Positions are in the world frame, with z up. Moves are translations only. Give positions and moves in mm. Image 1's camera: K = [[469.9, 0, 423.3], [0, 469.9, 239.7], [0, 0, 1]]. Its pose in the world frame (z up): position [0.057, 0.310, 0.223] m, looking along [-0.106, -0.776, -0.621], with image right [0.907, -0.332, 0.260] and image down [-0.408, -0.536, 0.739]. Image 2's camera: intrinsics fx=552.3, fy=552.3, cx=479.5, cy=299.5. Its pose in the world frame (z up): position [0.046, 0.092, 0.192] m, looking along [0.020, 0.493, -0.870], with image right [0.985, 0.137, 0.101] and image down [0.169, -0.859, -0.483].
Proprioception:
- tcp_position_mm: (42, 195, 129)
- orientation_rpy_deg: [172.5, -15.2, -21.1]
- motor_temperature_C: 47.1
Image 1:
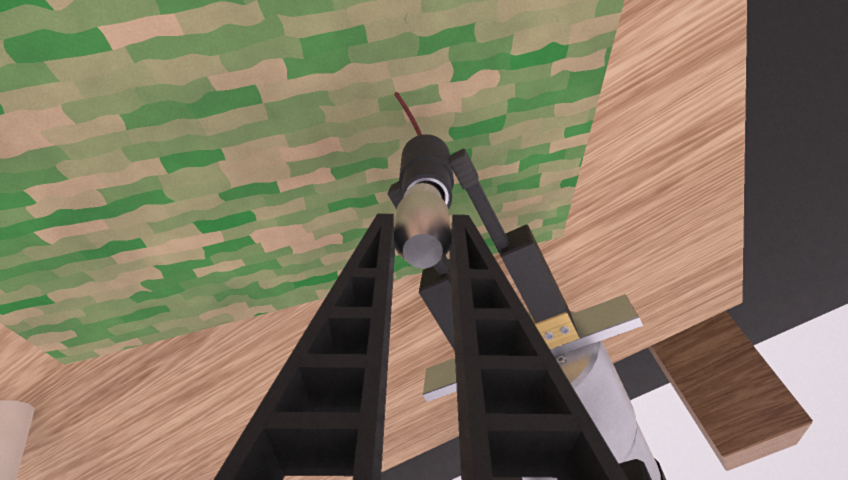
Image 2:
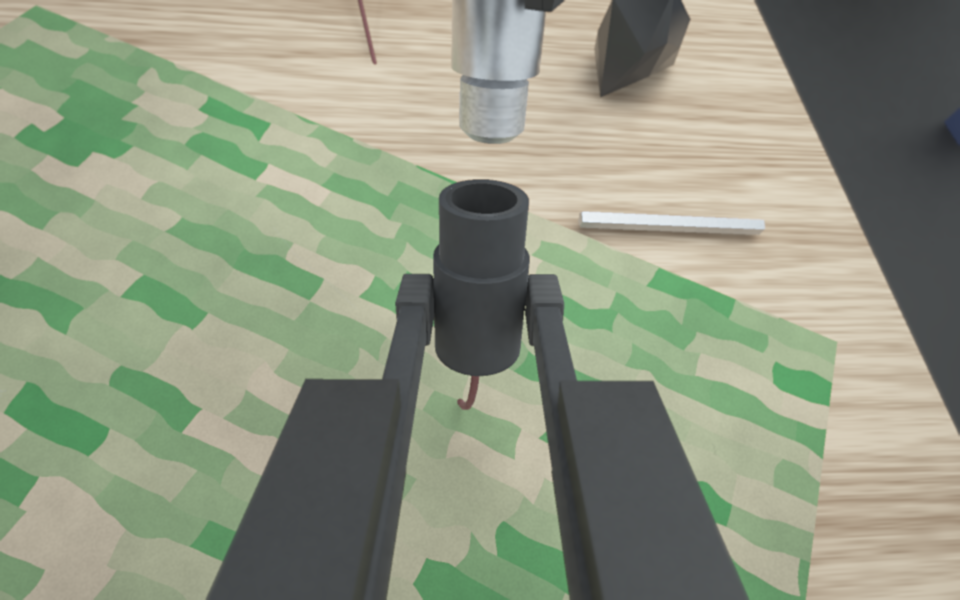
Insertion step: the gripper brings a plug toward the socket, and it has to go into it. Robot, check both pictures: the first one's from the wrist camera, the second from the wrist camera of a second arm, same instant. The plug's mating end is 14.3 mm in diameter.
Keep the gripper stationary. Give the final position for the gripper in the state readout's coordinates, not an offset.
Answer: (42, 195, 129)
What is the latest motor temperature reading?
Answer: 47.1 C
